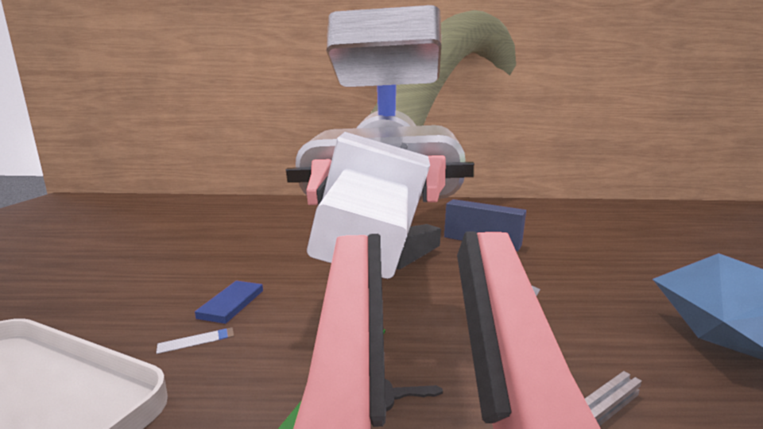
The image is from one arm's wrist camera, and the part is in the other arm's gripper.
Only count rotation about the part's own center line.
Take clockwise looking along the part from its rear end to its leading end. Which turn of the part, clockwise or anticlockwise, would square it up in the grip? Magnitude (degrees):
18.4° clockwise

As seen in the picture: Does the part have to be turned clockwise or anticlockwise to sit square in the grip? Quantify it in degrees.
18.4° anticlockwise

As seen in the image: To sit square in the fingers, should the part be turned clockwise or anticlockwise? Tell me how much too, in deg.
18.4° anticlockwise
